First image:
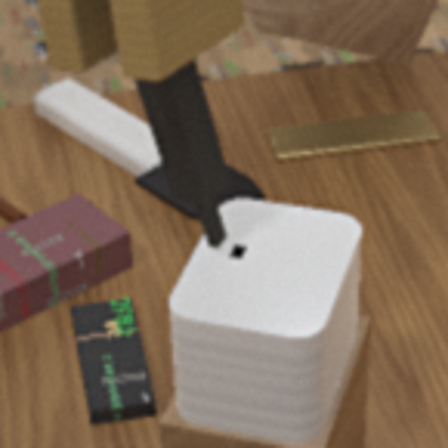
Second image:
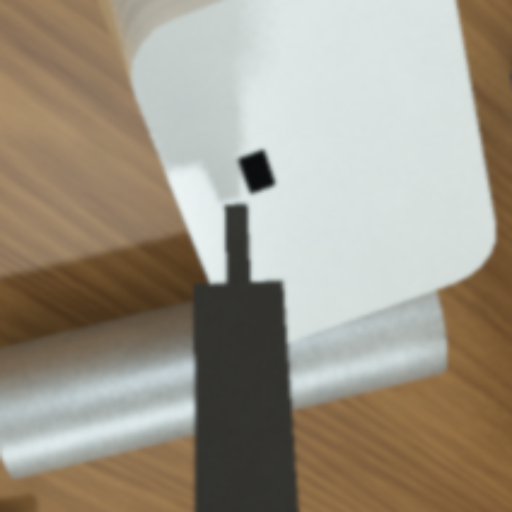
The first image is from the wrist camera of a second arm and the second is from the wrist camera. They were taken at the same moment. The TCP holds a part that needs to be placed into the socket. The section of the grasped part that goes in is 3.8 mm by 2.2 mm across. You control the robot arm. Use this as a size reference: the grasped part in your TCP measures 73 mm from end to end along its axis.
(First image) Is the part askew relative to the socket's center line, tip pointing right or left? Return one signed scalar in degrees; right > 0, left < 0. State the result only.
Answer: 12
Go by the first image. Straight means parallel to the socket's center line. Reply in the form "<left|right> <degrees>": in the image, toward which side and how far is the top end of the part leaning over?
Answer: left 12
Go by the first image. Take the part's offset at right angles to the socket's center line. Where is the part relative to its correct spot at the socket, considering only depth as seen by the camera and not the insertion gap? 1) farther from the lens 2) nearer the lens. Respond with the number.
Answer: 2
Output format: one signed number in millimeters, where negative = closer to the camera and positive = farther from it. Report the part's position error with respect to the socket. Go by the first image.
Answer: -0.8
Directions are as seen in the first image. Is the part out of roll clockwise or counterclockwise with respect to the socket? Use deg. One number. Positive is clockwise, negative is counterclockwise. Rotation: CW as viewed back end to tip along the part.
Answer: 14
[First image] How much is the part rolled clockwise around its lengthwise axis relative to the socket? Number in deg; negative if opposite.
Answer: 14
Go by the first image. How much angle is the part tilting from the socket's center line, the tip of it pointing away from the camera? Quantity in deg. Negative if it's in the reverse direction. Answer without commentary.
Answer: 1
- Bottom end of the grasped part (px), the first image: (218, 242)
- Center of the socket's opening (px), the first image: (238, 251)
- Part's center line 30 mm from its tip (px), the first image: (177, 110)
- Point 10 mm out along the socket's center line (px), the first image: (236, 208)
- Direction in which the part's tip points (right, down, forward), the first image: [0.22, 0.79, 0.57]
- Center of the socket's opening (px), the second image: (257, 172)
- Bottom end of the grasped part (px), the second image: (236, 218)
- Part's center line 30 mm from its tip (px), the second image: (246, 471)
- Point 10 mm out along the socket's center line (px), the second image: (279, 232)
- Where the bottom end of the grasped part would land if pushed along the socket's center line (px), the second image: (230, 200)
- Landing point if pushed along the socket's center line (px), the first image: (218, 255)
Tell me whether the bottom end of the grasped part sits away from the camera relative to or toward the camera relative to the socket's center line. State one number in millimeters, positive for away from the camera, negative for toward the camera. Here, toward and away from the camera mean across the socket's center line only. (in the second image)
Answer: 2.0
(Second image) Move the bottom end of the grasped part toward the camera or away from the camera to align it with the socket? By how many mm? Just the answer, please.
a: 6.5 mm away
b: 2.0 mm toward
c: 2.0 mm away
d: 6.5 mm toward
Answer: b
